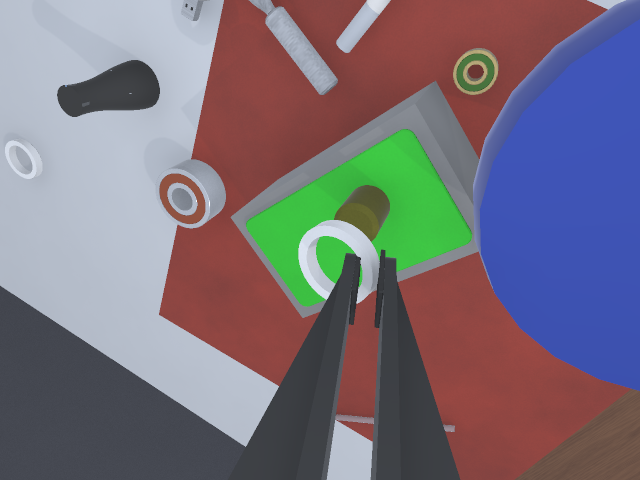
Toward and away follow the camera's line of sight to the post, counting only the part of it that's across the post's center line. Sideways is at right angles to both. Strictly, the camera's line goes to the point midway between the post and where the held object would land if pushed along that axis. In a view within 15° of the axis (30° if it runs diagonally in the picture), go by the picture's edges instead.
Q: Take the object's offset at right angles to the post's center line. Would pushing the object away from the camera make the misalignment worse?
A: Yes

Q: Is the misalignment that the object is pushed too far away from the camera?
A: Yes

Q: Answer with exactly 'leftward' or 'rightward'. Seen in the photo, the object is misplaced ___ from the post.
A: rightward

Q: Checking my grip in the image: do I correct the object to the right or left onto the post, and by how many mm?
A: Left, 3 mm

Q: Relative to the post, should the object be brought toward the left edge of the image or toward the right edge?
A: It should be brought toward the left edge.

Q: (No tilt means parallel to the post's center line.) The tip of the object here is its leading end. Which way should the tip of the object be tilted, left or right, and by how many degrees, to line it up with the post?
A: Left, 13 degrees

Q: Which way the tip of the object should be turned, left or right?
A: It should be turned to the left.
